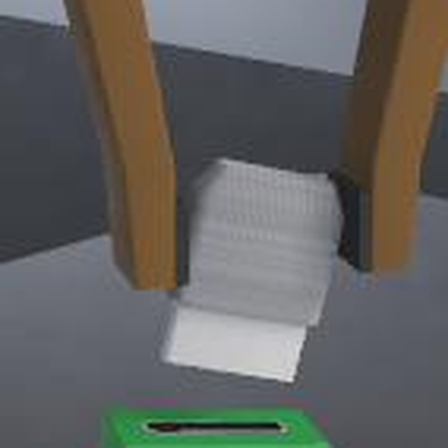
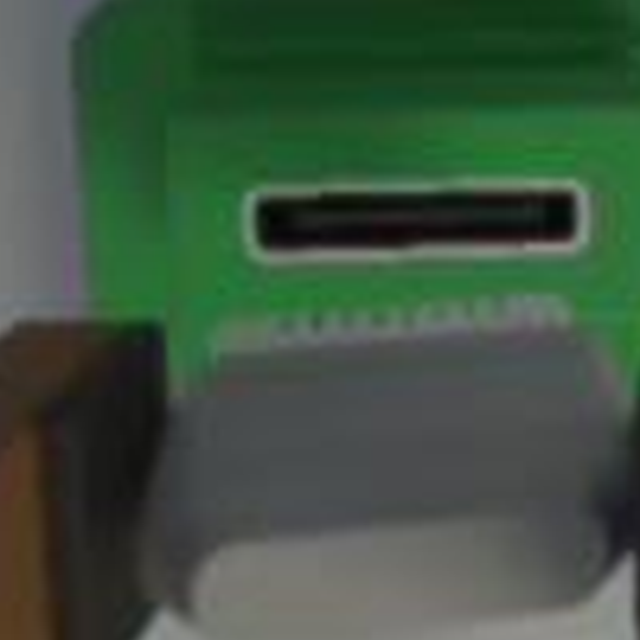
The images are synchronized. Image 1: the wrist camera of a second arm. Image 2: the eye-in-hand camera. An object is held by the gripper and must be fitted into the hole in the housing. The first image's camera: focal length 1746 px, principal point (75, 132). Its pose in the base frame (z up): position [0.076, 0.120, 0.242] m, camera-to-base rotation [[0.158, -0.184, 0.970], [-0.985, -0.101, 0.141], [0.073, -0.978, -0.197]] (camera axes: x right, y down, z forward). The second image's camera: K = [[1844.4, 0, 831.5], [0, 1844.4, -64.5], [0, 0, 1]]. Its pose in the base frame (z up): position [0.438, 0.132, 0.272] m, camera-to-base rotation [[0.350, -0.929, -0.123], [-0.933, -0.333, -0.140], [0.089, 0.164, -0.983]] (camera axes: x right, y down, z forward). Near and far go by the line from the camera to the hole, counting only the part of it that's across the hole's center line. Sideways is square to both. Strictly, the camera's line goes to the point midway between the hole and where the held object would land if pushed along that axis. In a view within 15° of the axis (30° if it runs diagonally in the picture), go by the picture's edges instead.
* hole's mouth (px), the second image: (417, 219)
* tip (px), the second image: (394, 331)
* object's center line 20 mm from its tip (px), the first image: (252, 265)

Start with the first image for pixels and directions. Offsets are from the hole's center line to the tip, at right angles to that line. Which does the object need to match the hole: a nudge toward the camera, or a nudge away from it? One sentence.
It needs a nudge away from the camera.

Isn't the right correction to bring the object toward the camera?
No
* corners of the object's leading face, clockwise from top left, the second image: (216, 320), (563, 290), (564, 341), (219, 373)
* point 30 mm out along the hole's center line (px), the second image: (356, 364)
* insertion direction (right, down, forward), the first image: [-0.07, 0.98, 0.20]
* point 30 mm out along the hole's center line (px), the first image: (229, 272)

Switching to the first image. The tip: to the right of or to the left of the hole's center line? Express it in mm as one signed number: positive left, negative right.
-1.2

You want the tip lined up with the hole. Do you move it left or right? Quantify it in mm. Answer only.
left, 1.2 mm
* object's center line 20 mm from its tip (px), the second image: (399, 443)
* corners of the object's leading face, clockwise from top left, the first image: (159, 355), (286, 375), (293, 383), (164, 362)

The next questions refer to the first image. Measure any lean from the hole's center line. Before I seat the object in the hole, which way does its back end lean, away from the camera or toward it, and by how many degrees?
Away from the camera, by 3 degrees.

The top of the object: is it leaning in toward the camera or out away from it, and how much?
Out away from the camera, 3 degrees
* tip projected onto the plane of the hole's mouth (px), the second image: (417, 272)

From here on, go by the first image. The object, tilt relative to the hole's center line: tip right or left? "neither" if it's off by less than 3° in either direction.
left

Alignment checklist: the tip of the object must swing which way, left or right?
right
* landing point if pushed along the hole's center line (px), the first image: (220, 435)
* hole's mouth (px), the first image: (214, 426)
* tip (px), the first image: (226, 369)
